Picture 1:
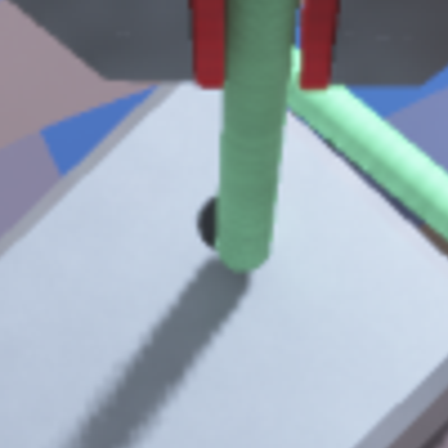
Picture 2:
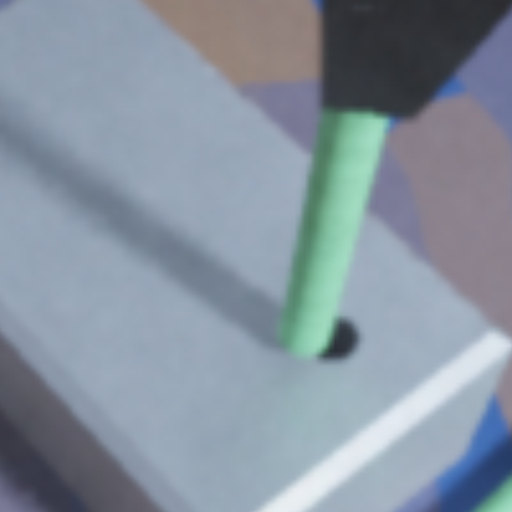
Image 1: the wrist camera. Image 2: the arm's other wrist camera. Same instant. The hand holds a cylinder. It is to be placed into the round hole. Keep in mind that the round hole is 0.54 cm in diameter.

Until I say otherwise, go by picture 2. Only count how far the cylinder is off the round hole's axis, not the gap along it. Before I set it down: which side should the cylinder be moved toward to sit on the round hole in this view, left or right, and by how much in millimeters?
Right, 2.6 millimeters

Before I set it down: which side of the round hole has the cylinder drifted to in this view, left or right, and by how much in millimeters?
Left, 2.6 millimeters

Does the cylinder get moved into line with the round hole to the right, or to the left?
right

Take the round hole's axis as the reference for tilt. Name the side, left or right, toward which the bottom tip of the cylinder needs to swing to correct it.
right

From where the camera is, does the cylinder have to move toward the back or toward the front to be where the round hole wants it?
back

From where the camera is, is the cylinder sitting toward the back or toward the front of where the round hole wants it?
front
